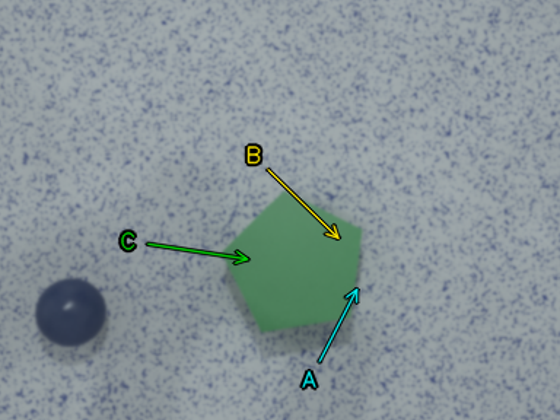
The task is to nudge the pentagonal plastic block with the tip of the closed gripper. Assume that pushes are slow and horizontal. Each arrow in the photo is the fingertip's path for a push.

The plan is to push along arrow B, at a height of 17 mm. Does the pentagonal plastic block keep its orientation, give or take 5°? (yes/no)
no
